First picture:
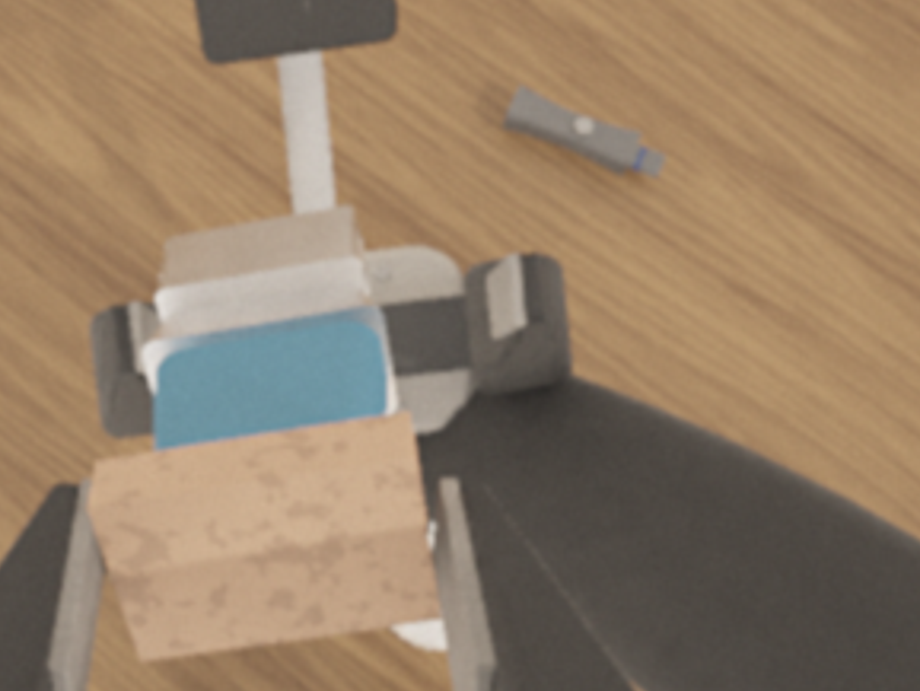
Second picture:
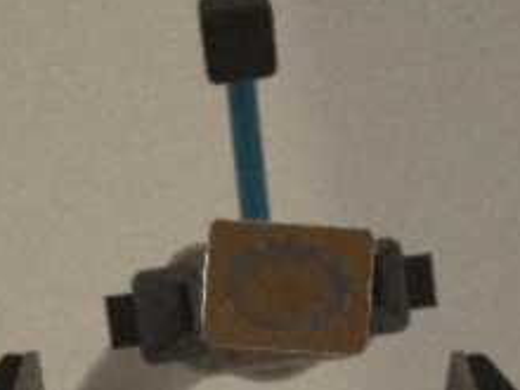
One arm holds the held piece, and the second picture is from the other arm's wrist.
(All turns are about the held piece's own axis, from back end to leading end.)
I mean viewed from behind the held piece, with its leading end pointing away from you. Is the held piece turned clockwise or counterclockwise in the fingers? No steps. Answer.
Counterclockwise
